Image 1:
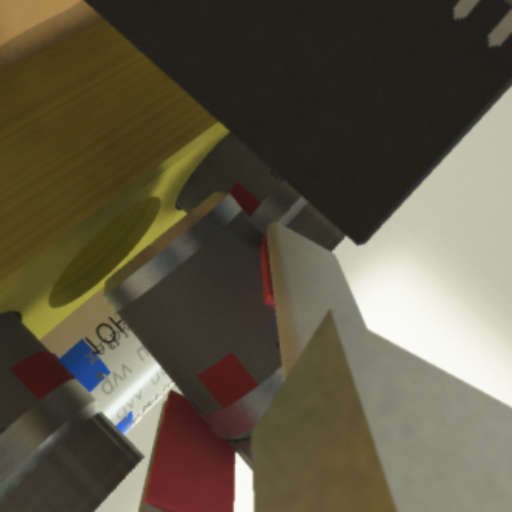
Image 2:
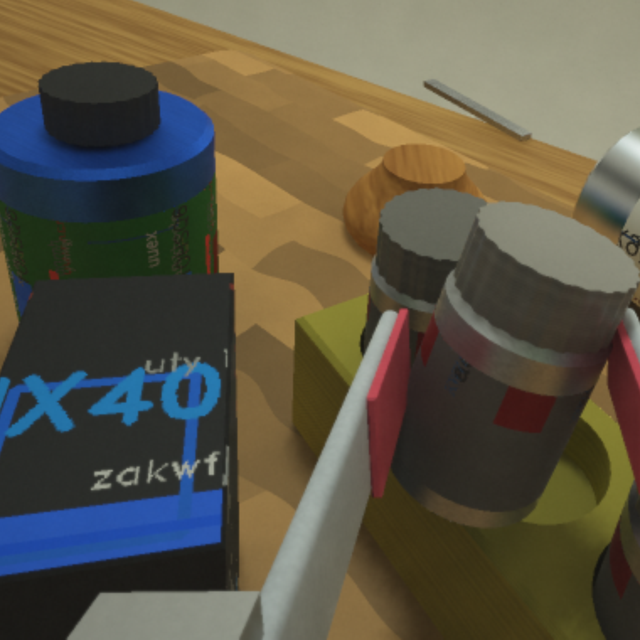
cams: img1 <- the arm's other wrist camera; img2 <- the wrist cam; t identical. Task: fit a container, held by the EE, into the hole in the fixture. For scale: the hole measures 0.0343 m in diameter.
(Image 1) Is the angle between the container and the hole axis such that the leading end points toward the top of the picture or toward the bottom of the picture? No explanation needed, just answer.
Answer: up
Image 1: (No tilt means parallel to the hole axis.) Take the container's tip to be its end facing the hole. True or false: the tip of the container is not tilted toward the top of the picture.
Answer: False
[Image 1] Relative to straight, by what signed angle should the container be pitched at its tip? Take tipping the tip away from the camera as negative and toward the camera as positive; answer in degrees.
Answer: -13°
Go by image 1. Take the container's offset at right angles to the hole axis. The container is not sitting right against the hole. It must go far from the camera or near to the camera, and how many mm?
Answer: Far from the camera, by 19.7 mm.
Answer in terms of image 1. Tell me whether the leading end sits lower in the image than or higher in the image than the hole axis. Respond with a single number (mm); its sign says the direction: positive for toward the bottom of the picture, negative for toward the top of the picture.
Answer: -10.4
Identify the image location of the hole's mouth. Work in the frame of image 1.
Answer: (107, 252)
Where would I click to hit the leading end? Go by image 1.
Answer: (161, 235)
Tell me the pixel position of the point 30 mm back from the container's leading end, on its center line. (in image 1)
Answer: (254, 351)
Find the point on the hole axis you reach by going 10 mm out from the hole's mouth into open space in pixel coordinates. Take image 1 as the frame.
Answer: (138, 282)
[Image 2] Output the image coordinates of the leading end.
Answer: (461, 468)
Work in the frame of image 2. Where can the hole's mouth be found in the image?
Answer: (535, 455)
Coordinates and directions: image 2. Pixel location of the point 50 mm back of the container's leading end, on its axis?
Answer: (556, 249)
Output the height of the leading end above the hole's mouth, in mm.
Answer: 10.4 mm
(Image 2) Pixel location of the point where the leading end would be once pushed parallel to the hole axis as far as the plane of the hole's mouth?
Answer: (454, 502)
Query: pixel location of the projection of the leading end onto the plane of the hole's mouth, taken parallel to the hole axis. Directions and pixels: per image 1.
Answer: (124, 200)
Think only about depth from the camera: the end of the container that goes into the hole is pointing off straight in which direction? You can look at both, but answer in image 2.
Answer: Toward the camera
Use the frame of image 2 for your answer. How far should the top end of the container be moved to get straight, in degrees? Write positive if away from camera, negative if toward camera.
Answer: -11°
